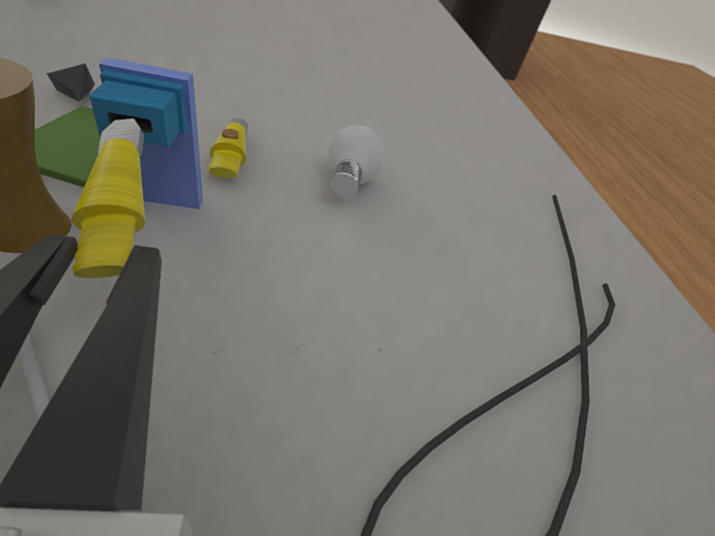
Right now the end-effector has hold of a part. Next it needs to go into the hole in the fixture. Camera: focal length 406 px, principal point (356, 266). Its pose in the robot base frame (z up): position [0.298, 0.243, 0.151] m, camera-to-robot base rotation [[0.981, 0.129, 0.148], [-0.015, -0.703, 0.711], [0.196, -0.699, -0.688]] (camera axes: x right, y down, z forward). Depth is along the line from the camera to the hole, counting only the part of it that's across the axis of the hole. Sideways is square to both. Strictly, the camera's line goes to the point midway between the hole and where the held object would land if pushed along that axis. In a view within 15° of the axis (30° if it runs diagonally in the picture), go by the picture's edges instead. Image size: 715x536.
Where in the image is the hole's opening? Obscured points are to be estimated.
(130, 122)
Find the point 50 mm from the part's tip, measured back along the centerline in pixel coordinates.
(109, 222)
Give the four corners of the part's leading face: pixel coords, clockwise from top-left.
(114, 120), (133, 118), (135, 122), (116, 124)
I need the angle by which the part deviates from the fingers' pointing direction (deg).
15°
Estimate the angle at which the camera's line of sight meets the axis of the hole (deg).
36°
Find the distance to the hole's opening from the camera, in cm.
20.2 cm
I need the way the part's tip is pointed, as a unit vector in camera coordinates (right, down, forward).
[-0.17, -0.85, 0.49]
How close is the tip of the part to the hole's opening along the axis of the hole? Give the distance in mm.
6.9 mm
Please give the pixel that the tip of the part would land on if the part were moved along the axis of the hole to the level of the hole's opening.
(131, 113)
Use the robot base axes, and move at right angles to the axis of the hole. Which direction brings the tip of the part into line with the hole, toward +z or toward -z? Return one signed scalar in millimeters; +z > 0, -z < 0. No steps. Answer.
-4.2
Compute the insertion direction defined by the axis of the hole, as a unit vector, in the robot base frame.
[0.00, 1.00, 0.00]
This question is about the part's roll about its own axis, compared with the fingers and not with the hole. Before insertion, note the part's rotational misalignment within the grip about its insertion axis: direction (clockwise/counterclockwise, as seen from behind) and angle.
Counterclockwise, 10°
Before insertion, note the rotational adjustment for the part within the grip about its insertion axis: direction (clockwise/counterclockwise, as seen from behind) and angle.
Clockwise, 10°
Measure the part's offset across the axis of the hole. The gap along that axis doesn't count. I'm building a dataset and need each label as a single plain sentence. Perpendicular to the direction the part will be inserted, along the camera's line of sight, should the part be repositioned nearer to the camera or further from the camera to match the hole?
It should be repositioned further from the camera.
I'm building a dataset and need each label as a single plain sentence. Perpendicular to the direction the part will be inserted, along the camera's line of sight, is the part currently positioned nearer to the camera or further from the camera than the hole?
It is positioned nearer to the camera.
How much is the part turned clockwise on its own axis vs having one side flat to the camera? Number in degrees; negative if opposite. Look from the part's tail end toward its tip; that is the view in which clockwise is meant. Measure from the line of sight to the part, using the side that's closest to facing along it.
-30
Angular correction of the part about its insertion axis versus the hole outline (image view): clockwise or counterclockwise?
clockwise
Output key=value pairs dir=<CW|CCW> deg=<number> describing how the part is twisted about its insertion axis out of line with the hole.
dir=CCW deg=11
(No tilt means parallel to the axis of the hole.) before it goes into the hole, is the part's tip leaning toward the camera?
yes
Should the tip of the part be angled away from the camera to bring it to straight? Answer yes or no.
yes
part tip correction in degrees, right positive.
18
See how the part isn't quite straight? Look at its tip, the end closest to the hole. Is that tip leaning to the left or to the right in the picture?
Left
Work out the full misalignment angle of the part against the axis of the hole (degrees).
18°
